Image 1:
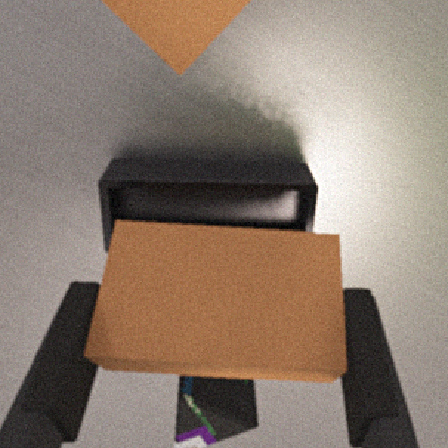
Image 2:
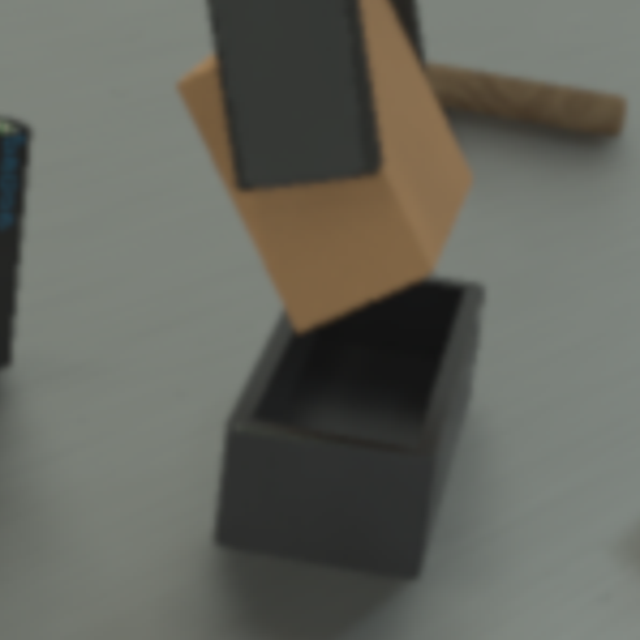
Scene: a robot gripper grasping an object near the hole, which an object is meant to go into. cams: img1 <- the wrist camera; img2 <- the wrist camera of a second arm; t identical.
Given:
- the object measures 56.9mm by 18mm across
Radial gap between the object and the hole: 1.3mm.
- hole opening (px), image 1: (210,220)
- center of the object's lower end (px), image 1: (229,241)
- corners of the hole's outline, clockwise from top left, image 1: (107,187), (310,191), (303,249), (113,248)
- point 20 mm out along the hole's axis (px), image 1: (209,256)
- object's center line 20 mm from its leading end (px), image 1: (222,315)
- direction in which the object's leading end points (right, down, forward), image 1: [0.05, -0.86, 0.51]
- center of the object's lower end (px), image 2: (392,250)
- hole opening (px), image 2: (366,347)
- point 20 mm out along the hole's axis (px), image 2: (385,206)
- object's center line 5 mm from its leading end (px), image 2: (375,215)
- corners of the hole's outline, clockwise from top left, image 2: (324,263), (466,286), (416,447), (249,419)
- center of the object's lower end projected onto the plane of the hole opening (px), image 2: (377,364)
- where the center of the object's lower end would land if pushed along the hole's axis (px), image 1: (227,214)

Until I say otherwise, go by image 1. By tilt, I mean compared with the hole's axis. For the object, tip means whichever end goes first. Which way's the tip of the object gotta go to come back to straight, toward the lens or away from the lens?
Away

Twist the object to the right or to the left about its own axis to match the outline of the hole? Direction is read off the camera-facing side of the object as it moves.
right

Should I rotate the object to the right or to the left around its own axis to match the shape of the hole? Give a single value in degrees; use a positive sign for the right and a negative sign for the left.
2

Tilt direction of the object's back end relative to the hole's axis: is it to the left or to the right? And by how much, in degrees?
6 degrees left

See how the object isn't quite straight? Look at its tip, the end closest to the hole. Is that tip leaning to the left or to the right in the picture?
Right

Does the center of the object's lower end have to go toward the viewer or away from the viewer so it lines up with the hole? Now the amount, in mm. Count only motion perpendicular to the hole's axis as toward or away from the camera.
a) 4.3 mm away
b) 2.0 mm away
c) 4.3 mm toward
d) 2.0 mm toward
b

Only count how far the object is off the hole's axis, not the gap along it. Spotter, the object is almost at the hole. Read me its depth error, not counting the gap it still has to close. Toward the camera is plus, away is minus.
+2.0 mm

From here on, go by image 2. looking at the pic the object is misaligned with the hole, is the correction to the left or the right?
to the left
